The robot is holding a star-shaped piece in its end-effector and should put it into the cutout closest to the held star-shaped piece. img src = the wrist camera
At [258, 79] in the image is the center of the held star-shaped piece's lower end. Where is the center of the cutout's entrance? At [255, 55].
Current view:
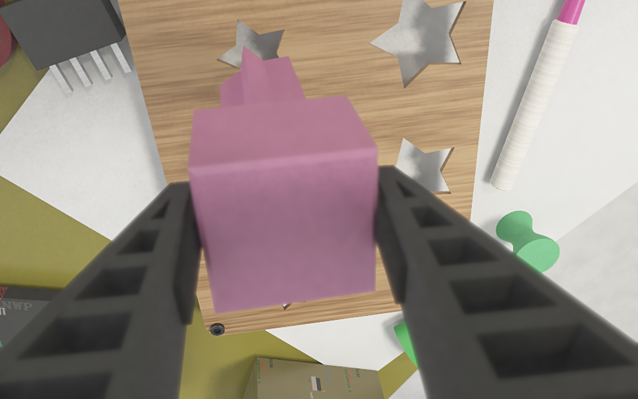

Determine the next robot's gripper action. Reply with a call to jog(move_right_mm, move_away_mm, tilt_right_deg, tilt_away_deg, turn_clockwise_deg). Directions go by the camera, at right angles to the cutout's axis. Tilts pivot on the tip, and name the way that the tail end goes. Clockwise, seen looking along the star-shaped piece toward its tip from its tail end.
jog(-0.7, 0.5, -3, 2, -2)
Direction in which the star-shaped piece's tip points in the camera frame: [-0.16, -0.50, 0.85]
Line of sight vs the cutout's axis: 18°
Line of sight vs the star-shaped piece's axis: 18°
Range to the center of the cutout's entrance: 19.1 cm
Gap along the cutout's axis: 25.1 mm
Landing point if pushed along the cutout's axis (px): [257, 54]
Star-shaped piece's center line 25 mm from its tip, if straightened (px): [260, 112]
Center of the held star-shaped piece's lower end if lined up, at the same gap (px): [256, 81]
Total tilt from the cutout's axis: 3°
